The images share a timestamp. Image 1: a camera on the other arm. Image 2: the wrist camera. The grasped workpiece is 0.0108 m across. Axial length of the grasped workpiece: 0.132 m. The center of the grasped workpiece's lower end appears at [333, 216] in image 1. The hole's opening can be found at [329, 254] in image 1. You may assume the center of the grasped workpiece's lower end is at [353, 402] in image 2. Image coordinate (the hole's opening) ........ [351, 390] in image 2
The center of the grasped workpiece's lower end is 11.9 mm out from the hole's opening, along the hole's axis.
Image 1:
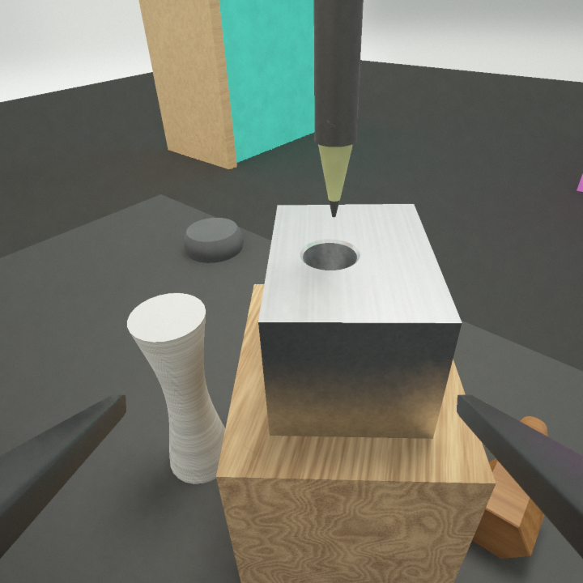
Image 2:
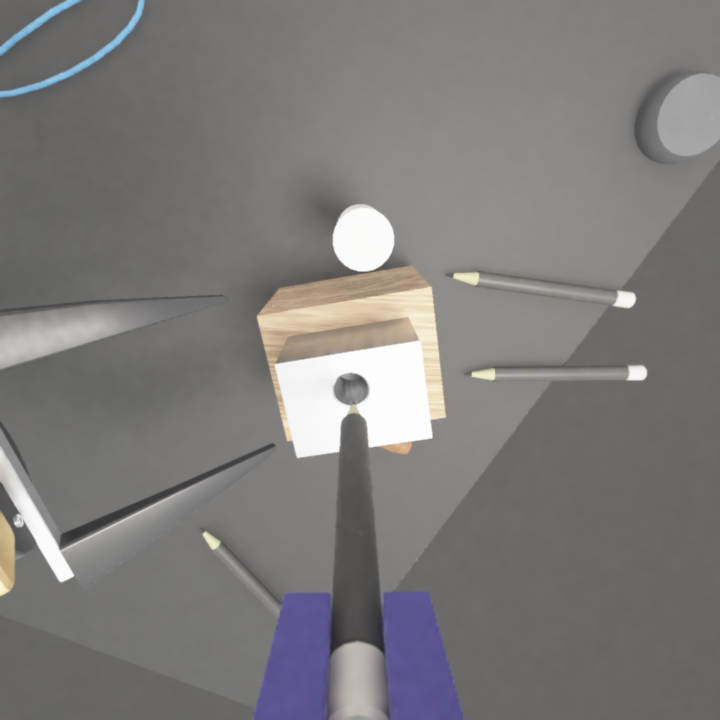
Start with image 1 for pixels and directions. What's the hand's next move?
It's lined up and straight, so slide it straight in.
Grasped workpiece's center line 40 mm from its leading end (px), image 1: [337, 61]
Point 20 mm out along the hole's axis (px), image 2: [351, 409]
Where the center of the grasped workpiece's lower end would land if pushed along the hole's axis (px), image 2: [353, 391]
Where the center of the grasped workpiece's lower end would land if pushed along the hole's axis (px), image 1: [333, 252]

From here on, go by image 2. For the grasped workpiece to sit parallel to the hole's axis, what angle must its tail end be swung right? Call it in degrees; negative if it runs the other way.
0

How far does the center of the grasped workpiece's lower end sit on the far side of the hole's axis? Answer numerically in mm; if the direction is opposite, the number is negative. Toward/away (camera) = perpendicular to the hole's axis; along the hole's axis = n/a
+1

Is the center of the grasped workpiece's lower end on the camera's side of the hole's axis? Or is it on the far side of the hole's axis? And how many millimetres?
Far side, 1 mm

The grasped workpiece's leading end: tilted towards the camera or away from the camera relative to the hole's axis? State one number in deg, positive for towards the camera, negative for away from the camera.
0
